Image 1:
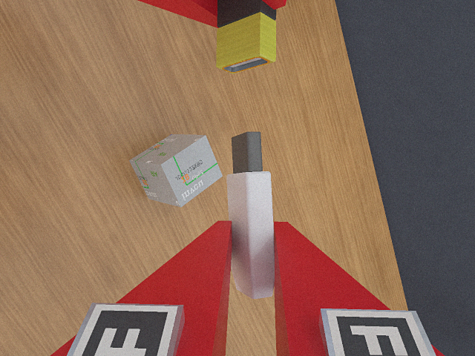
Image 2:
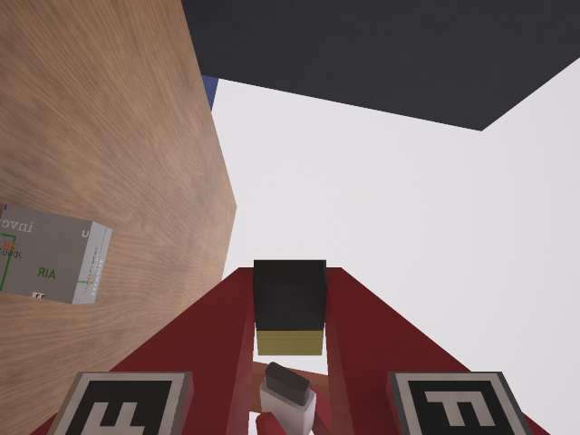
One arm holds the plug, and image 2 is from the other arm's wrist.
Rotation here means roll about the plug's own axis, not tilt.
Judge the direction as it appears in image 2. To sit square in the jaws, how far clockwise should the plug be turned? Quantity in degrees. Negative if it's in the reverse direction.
23
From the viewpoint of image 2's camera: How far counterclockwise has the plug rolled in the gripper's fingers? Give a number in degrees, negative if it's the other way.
23
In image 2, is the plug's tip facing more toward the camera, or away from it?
toward
